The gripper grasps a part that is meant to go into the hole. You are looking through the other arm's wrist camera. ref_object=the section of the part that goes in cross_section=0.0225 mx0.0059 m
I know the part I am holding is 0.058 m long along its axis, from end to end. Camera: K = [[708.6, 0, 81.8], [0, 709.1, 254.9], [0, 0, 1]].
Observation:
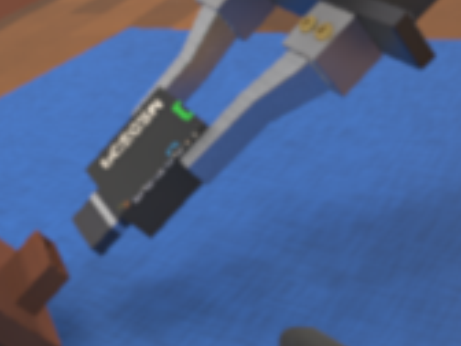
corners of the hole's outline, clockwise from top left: [39, 232], [53, 242], [67, 273], [52, 263]
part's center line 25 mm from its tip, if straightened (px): [131, 187]
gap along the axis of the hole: 12.0 mm
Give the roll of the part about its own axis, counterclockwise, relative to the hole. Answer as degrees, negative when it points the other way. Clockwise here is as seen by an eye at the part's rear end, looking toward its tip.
6
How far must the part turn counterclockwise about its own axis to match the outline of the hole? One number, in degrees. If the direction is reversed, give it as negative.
-6
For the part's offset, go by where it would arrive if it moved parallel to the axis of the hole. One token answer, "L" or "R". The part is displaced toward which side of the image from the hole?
R
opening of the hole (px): [53, 252]
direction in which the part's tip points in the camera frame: [-0.66, 0.72, 0.21]
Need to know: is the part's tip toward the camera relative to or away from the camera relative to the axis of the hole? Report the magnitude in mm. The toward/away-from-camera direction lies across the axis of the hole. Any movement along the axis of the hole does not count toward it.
Hard to tell from this view: somewhere between 2.0 mm toward and 15.0 mm away. I'd look again from closer, or from another side.
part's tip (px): [85, 237]
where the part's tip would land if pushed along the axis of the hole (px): [64, 261]
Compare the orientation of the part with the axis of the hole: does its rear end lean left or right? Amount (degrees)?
0°
